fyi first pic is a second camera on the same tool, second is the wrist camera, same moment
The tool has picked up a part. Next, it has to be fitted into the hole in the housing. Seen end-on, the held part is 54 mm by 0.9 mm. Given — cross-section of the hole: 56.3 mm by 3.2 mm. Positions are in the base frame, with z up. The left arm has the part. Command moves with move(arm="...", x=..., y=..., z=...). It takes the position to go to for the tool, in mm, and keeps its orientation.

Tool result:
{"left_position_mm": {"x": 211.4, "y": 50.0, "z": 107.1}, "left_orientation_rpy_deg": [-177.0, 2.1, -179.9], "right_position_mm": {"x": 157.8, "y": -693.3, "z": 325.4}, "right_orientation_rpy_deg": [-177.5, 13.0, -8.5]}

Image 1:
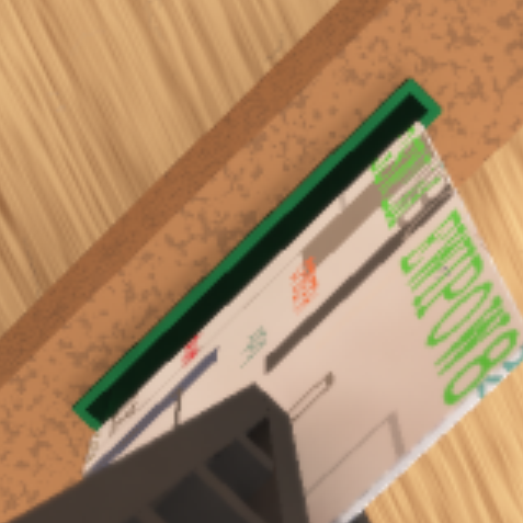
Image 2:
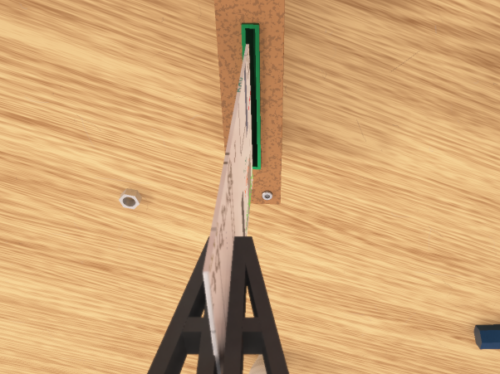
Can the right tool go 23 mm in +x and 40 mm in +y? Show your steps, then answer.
Now at {"x": 157.8, "y": -693.3, "z": 325.4}
Move by {"x": 23.0, "y": 40.0, "z": 0.0}
x: 157.8 + 23.0 = 180.8
y: -693.3 + 40.0 = -653.3
z: 325.4 + 0.0 = 325.4
So: move(arm="right", x=180.8, y=-653.3, z=325.4)
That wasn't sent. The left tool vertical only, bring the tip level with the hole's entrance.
move(arm="left", x=211.4, y=50.0, z=97.8)
